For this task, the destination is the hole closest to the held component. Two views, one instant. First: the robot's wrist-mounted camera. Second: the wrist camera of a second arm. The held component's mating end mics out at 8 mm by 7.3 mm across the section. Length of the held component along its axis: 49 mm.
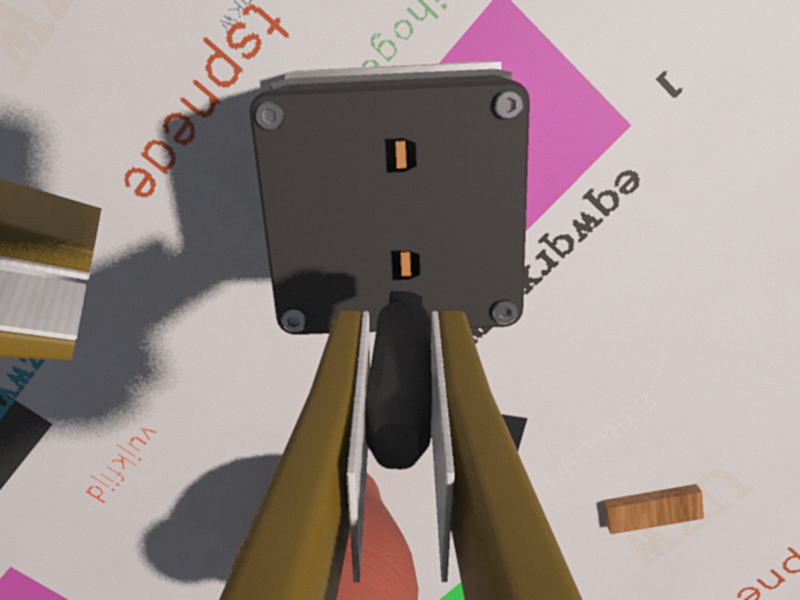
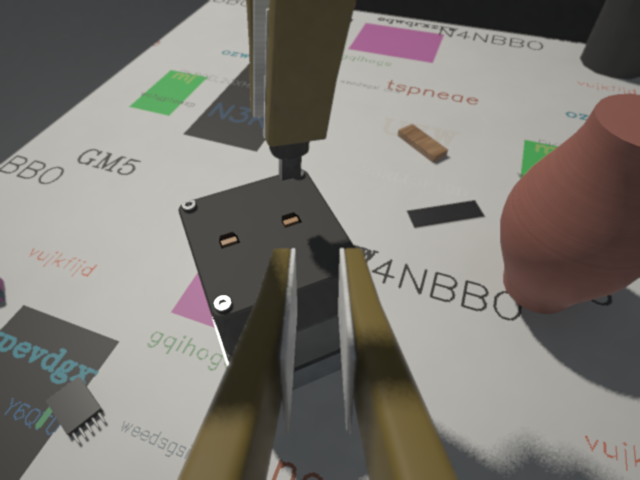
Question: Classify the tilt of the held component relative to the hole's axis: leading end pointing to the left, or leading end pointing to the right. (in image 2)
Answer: Left
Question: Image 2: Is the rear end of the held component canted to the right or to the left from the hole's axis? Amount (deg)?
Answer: 5 degrees right
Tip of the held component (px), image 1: (406,306)
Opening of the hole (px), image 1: (405,265)
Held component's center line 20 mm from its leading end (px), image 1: (403,352)
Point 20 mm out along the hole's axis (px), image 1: (406,292)
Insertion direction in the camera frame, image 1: [0.01, -0.37, 0.93]
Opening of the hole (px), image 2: (290,219)
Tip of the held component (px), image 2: (288,173)
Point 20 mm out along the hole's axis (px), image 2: (287,186)
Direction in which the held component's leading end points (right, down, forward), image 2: [-0.07, 0.63, 0.77]
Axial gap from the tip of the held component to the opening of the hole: 27.0 mm
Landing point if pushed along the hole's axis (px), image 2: (292,218)
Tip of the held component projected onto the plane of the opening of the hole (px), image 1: (405,268)
